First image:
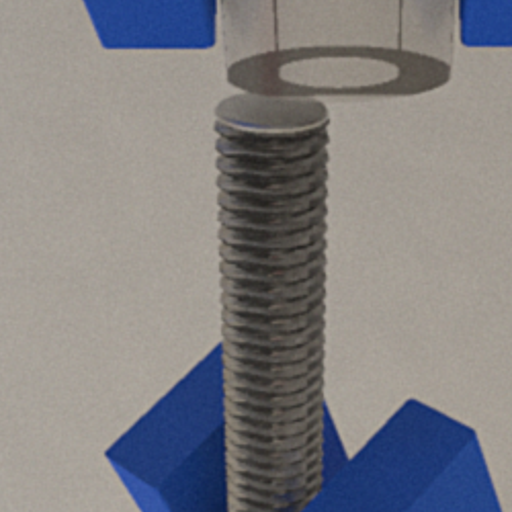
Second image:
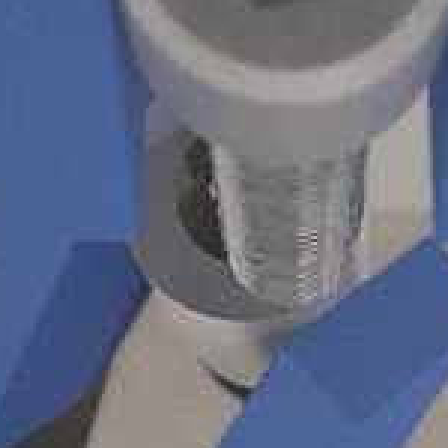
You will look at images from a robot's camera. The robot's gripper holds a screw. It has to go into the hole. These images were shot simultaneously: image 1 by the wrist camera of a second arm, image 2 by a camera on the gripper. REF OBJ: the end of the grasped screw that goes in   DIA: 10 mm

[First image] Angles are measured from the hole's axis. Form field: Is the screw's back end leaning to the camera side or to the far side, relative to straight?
The back end leans 2.5° to the far side.

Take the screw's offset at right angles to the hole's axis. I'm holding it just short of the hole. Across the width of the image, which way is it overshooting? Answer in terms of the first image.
To the left.

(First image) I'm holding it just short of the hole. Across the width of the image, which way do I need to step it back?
To the right.

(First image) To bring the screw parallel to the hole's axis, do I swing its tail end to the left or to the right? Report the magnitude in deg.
right, 2.2°

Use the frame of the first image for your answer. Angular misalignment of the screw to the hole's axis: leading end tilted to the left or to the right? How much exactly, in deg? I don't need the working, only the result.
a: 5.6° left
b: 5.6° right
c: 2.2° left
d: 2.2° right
d
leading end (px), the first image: (271, 107)
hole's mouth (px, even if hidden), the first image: (338, 71)
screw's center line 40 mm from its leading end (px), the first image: (274, 494)
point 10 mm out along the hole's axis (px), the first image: (340, 189)
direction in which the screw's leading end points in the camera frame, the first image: [0.04, -0.82, -0.57]
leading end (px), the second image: (289, 241)
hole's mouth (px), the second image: (241, 193)
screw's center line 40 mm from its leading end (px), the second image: (287, 50)
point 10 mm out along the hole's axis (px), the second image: (228, 155)
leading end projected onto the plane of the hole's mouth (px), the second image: (291, 250)
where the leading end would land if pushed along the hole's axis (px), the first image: (270, 73)
